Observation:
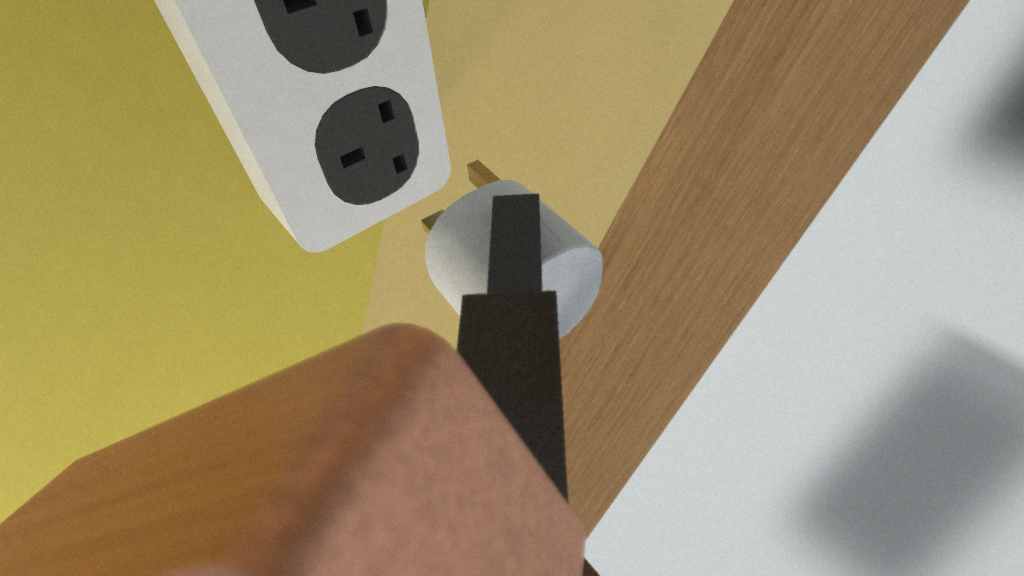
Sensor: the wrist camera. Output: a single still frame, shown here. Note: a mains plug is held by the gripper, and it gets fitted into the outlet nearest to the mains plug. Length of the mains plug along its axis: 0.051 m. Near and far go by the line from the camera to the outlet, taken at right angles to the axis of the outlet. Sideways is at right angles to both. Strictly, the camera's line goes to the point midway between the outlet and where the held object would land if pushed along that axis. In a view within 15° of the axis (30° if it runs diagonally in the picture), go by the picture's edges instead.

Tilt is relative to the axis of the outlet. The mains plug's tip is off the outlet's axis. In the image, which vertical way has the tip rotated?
Up
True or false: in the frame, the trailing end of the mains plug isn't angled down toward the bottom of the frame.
False
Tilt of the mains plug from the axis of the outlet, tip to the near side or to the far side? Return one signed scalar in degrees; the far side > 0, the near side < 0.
1
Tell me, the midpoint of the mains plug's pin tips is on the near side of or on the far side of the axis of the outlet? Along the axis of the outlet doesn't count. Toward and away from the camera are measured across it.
Far side
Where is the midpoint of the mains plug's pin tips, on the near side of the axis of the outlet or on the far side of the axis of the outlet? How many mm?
Far side, 5.1 mm
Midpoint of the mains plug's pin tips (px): [452, 208]
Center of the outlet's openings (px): [371, 149]
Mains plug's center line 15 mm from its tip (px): [476, 233]
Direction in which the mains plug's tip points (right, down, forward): [-0.58, -0.61, 0.54]
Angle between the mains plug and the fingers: 36°
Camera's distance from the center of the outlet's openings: 19.9 cm
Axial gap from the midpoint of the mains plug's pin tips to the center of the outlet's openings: 44.2 mm
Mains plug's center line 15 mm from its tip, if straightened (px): [480, 231]
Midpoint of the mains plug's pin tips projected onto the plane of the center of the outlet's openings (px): [383, 153]
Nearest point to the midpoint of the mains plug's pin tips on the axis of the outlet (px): [440, 205]
